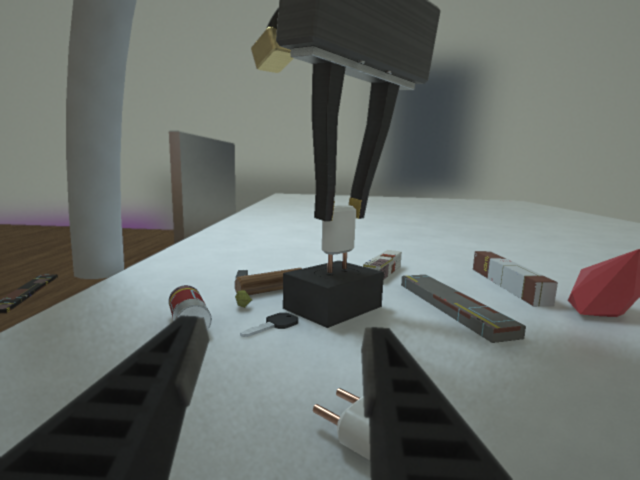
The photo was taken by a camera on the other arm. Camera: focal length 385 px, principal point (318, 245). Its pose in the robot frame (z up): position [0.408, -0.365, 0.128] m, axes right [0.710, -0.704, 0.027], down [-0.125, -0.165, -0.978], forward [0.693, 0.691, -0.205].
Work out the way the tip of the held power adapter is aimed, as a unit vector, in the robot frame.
[0.00, 0.00, -1.00]
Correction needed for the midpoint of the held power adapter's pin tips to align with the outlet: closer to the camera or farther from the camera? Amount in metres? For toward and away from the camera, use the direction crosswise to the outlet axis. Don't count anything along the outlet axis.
Unclear from this view: probably between 0.0080 m closer and 0.0060 m farther. A closer look or another angle would help.
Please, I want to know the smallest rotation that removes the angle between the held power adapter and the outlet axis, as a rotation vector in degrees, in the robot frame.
[0, 0, 0]
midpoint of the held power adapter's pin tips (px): (337, 270)
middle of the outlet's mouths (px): (337, 272)
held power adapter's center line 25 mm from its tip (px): (338, 243)
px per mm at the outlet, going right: 1.1
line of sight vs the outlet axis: 74 degrees
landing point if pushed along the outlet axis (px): (337, 272)
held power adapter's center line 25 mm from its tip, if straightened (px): (338, 243)
